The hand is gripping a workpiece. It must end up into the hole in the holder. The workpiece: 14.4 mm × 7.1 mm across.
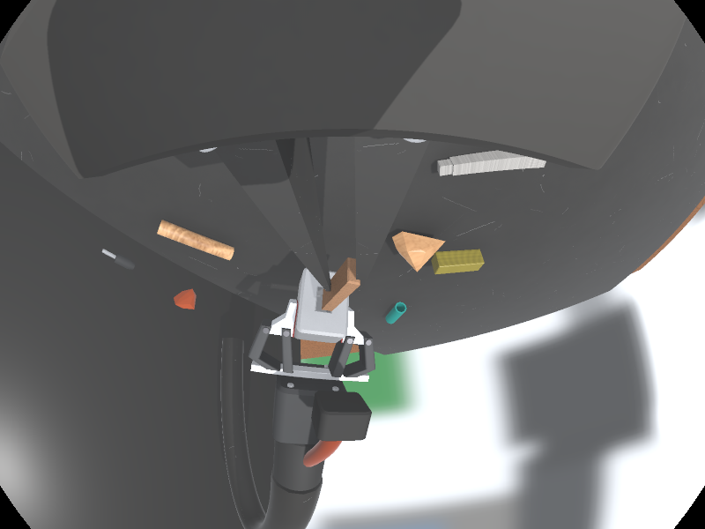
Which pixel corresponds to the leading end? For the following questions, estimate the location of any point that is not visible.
[327, 300]

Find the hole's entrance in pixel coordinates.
[324, 299]

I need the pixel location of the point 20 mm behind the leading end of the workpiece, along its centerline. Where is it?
[336, 290]

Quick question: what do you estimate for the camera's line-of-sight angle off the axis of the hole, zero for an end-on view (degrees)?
22

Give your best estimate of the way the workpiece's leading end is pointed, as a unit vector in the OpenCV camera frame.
[-0.36, 0.43, 0.83]

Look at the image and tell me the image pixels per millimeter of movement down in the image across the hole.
1.3

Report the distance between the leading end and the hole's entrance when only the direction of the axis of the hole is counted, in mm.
11

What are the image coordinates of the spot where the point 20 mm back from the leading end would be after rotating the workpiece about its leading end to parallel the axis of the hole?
[334, 290]

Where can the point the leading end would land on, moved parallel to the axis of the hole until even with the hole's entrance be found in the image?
[323, 305]

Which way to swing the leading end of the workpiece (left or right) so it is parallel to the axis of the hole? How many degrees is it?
4° right

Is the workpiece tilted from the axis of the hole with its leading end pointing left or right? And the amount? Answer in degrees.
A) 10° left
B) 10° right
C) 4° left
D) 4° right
C

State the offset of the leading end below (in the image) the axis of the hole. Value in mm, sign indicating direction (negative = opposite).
5

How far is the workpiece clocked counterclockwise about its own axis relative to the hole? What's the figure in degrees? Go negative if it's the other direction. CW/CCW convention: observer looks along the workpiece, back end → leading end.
0

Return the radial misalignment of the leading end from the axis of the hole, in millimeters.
5
